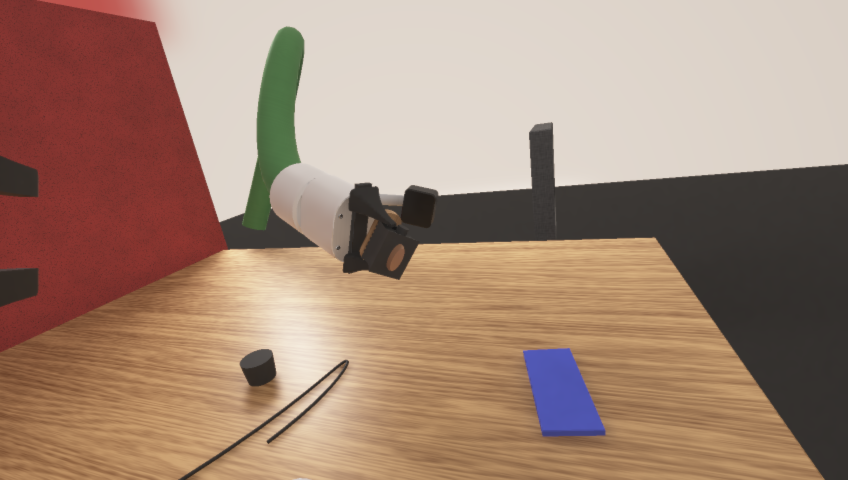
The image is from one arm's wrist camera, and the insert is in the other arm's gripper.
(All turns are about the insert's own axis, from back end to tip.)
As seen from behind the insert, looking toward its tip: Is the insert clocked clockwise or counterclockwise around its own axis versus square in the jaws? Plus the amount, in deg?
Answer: 20° counterclockwise
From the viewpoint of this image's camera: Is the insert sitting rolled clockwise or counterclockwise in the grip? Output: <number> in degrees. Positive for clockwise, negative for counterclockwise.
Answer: 20
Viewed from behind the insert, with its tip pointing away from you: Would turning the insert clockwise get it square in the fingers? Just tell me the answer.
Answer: Yes
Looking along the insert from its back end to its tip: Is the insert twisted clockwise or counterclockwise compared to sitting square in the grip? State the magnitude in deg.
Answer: 20° counterclockwise
